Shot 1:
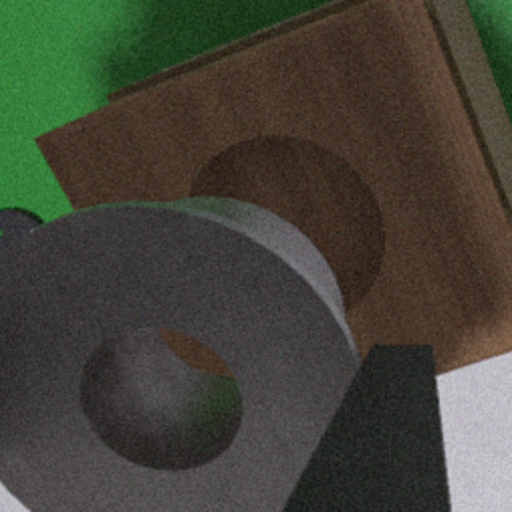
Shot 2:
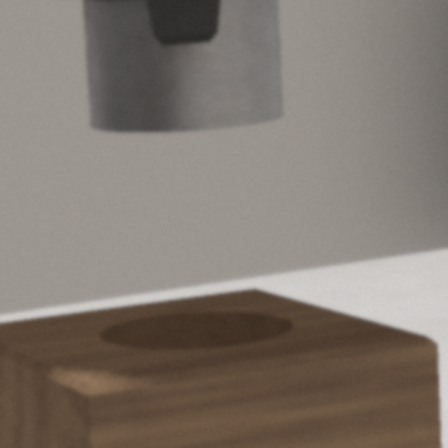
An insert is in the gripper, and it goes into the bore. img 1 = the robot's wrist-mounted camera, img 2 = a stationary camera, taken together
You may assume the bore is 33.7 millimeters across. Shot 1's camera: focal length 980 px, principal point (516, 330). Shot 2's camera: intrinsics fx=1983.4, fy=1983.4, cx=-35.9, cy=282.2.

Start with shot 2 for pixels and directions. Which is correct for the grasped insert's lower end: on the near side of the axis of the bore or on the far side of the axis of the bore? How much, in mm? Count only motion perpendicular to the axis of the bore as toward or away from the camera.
0 mm
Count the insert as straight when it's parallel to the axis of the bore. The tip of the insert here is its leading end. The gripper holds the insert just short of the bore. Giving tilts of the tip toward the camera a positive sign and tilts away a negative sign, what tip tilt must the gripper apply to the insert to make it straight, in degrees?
+2°
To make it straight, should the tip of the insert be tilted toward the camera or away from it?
The tip should be tilted 2° toward the camera.
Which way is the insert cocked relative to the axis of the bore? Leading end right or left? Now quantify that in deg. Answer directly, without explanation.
0°
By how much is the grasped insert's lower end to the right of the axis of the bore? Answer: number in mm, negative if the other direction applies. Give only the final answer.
0
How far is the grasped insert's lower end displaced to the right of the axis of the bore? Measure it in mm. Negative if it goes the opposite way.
0
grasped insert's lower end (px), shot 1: (220, 316)
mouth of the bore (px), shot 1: (284, 235)
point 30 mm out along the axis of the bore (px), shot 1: (235, 300)
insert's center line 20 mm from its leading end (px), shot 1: (174, 382)
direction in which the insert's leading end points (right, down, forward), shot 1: [-0.01, -0.39, 0.92]
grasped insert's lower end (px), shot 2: (186, 120)
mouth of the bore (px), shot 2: (195, 329)
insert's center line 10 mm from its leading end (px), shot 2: (183, 61)
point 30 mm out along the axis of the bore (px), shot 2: (186, 158)
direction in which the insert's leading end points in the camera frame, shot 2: [0.07, 0.98, 0.19]
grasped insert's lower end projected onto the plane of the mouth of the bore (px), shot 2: (197, 329)
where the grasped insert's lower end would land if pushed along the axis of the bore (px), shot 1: (284, 233)
